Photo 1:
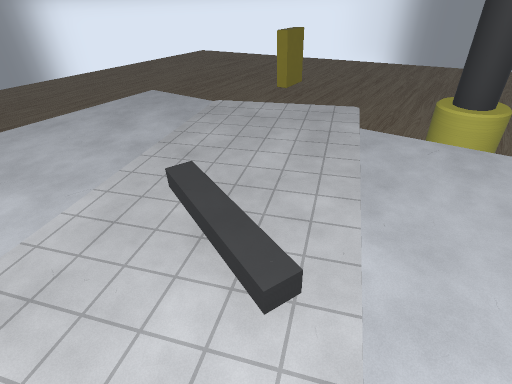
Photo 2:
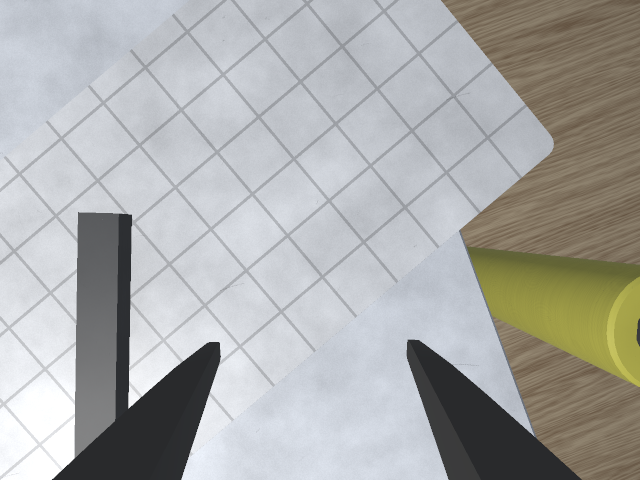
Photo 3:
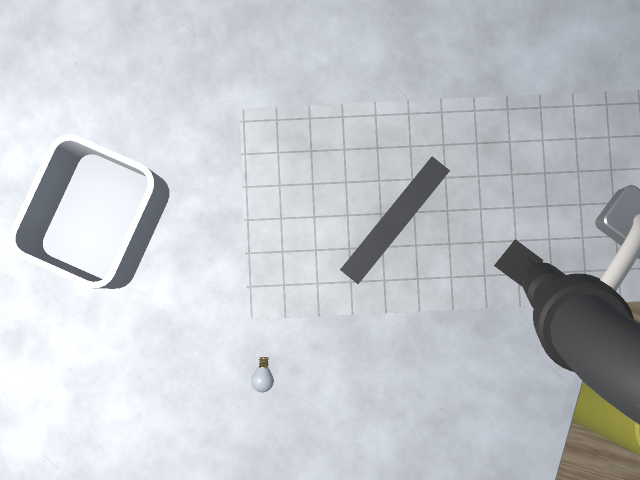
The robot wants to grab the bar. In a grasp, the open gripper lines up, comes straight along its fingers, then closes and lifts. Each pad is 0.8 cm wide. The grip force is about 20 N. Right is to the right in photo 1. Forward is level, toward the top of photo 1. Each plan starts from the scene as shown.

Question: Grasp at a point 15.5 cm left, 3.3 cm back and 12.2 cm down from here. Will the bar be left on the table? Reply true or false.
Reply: true

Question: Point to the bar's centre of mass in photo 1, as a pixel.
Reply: [218, 217]

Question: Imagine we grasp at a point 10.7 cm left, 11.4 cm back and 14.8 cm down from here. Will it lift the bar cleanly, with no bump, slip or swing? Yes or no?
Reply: Yes
